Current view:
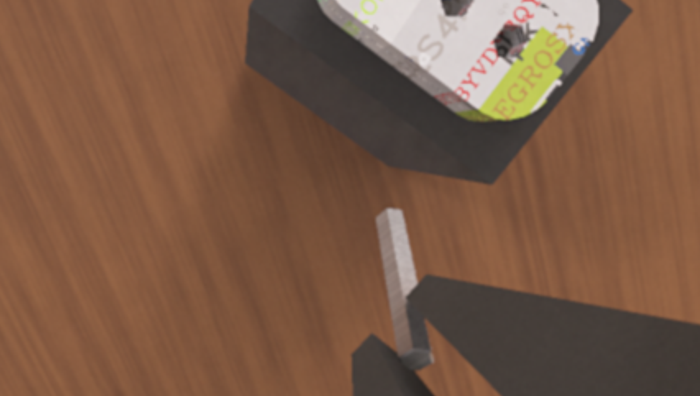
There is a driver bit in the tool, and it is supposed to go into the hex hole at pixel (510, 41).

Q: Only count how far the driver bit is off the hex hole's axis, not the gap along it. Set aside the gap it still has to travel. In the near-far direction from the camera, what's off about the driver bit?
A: It's too near the camera.
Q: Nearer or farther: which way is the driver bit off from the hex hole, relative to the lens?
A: Nearer
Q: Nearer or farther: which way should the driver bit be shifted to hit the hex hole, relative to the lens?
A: Farther
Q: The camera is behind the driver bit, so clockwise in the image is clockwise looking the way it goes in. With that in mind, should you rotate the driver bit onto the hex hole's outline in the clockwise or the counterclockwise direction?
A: Rotate it in the counterclockwise direction.
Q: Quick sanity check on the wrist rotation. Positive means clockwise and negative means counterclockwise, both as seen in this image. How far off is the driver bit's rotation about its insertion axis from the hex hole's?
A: 5°
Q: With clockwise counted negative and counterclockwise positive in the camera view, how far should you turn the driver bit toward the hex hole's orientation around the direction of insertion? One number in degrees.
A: +5°
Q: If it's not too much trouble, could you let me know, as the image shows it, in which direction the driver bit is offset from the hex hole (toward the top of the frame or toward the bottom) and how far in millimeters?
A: Toward the bottom of the frame, 32.9 mm
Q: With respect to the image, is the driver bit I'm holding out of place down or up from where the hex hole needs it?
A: down
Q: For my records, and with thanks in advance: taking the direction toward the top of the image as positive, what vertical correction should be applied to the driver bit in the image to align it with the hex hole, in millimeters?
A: +32.9 mm
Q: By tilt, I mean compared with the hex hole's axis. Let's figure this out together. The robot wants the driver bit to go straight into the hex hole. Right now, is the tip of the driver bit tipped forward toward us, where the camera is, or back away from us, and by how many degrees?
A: Back away from us, 4 degrees.
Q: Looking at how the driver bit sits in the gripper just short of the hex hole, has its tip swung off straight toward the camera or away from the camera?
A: Its tip has swung 4° away from the camera.
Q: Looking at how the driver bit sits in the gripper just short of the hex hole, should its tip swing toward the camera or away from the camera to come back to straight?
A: Its tip should swing 4° toward the camera.
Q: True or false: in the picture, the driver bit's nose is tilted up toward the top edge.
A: True
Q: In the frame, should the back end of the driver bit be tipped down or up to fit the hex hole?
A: up
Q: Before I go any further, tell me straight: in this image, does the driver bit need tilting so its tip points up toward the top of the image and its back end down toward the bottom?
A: No
